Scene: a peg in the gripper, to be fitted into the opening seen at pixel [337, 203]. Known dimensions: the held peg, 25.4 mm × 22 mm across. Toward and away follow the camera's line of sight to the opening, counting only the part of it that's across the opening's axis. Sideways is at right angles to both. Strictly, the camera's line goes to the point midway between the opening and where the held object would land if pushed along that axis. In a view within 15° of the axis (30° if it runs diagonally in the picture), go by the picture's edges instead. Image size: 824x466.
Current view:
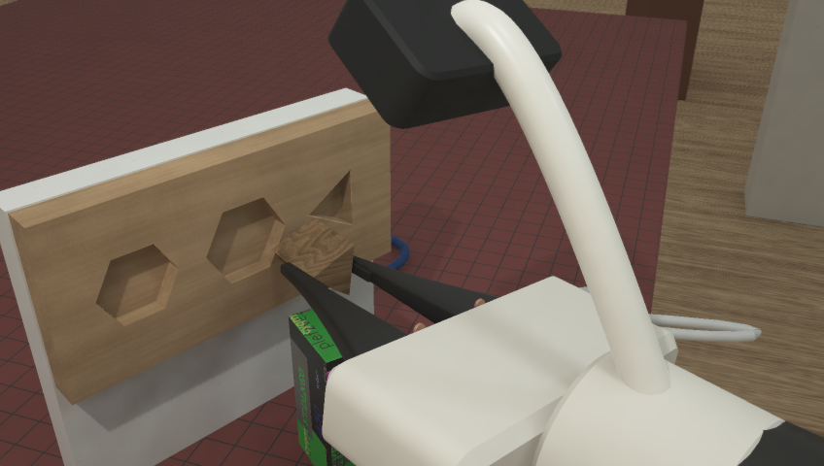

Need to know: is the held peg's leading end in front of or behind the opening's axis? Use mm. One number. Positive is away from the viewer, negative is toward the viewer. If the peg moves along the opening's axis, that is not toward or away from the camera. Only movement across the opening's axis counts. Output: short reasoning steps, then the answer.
Leading end at [298, 244], opening at [337, 203]
Gap along the axis ≈ 3.0 mm
Pushed straight in, it lands at [294, 241]
Its miss has a component of 18.7 px toward the viewer
Scale that way ≈ 1.48 px/mm
Offset = 18.7 / 1.48 = 12.6 mm
So: -12.6
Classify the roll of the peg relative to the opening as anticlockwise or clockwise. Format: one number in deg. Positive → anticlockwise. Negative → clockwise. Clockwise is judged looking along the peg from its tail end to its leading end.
-9
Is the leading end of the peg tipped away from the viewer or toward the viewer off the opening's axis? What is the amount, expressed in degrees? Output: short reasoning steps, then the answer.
If it were straight, the peg would be seen about 45° from end-on
It's seen about 41° from end-on
Its tail end leans 45 - 41 = 4° toward the viewer, so its leading end points away from the viewer
So: Away, 4°
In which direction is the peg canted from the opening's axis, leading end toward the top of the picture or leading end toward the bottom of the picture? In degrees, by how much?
Up, 4°
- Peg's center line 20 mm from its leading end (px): [321, 261]
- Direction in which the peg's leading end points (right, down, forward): [-0.62, -0.38, 0.68]
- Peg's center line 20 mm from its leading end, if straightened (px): [325, 260]
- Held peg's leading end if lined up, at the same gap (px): [341, 205]
